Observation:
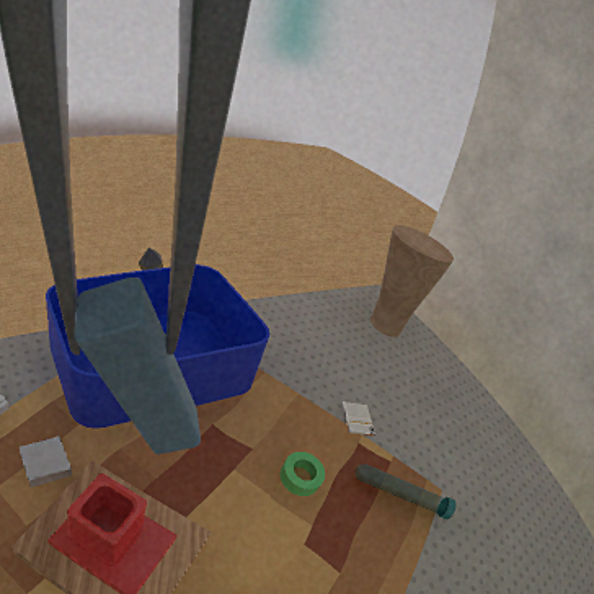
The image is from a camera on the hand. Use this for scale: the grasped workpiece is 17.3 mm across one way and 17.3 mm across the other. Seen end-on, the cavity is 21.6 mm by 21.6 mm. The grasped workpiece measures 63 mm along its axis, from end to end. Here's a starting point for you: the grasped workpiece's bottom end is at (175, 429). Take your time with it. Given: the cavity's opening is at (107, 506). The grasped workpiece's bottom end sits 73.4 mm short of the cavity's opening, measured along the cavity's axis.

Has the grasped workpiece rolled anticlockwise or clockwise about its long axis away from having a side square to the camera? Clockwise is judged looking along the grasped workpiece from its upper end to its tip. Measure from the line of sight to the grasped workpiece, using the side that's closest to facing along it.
clockwise
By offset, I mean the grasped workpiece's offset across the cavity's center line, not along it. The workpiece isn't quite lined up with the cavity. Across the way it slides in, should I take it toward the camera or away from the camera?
away
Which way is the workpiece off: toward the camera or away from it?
Toward the camera, 4 mm.
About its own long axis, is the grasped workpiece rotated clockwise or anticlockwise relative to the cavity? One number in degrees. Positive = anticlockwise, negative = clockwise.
35
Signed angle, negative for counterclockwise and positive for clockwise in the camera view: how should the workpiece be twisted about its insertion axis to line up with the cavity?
35°
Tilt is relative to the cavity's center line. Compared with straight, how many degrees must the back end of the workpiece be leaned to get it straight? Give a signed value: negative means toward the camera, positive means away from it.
+12°
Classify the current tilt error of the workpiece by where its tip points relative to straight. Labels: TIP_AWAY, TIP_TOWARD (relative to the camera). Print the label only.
TIP_AWAY
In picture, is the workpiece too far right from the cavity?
Yes
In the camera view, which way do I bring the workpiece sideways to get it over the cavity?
To the left
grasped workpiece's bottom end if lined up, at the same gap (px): (110, 412)
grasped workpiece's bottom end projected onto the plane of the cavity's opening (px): (153, 520)
